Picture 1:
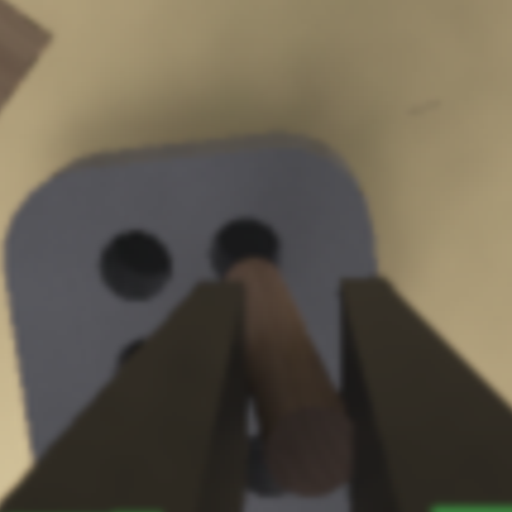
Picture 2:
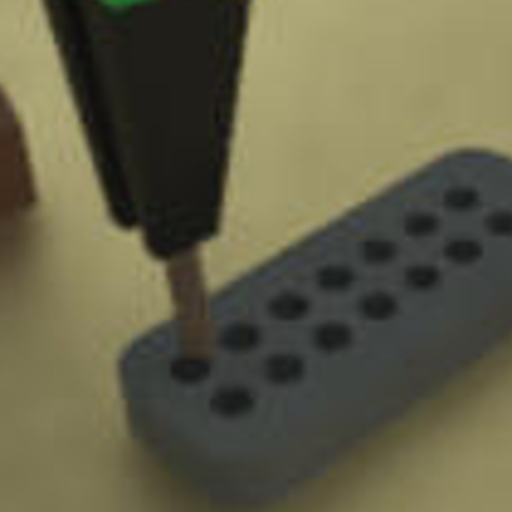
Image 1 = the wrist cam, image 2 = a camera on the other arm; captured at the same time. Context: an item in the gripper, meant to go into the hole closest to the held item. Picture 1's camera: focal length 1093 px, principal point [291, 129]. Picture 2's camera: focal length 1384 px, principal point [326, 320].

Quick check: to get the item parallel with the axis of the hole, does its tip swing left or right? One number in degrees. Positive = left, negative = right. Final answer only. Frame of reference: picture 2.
3.6

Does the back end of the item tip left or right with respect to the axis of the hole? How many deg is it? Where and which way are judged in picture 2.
Left, 3.6 degrees

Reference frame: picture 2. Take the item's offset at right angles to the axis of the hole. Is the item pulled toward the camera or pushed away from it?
pushed

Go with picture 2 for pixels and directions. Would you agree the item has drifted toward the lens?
No

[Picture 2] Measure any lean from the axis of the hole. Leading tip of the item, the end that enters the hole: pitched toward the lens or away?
Toward the lens

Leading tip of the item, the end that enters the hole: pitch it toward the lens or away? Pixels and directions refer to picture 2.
Away

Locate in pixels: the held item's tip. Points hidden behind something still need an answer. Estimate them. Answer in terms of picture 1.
[253, 289]

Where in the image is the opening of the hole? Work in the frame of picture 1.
[245, 254]

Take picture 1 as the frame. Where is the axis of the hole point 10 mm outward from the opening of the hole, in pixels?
[242, 275]

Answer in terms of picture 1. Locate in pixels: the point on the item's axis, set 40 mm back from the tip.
[301, 419]

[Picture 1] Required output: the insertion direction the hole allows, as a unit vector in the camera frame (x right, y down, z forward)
[-0.01, -0.13, 0.99]

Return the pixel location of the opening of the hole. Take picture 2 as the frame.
[190, 368]

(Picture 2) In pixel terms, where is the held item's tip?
[200, 346]

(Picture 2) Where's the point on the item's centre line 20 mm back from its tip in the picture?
[182, 262]

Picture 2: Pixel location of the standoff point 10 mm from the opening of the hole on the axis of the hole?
[185, 330]

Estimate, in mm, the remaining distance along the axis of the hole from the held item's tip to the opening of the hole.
3.2 mm

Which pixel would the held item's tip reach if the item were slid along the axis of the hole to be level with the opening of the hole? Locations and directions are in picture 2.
[201, 358]

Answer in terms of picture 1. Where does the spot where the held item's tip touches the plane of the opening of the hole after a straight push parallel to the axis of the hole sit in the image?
[254, 281]
